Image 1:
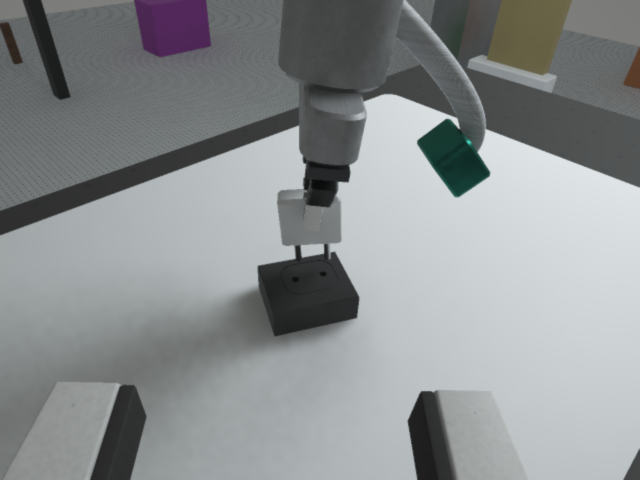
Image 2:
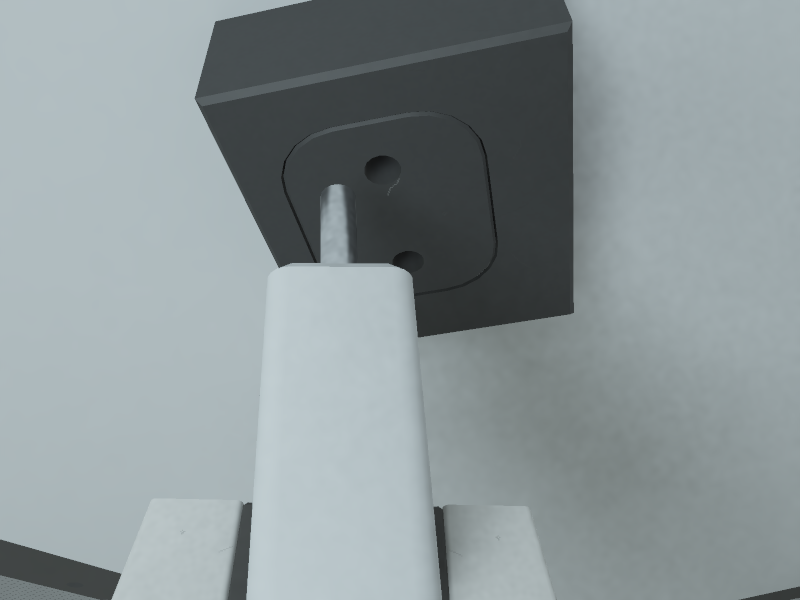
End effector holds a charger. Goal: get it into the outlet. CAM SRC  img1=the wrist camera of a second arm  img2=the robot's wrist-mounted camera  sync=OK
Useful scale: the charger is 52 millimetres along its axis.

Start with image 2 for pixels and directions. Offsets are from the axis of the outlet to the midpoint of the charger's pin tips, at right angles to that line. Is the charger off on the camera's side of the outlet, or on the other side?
the camera's side

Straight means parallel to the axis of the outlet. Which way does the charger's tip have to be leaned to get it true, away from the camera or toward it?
Away

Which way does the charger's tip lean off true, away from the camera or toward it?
Toward

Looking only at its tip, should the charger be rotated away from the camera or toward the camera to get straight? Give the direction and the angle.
Away from the camera, 4.4°

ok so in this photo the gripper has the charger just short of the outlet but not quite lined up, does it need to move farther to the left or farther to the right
farther to the right

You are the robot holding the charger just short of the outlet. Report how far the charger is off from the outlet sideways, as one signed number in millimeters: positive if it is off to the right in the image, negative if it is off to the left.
-8 mm

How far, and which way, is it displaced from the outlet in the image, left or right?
8 mm left

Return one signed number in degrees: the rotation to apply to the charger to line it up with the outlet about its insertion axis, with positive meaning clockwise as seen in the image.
-15.9

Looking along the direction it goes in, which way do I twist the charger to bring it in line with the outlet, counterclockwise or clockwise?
Twist it 15.9° counterclockwise.
